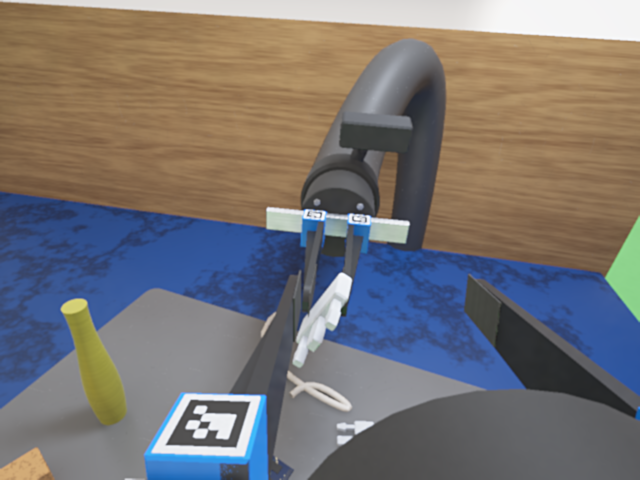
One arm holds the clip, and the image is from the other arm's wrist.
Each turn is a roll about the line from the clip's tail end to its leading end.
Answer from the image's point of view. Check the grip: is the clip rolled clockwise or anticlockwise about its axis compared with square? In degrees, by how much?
clockwise, 27.7°
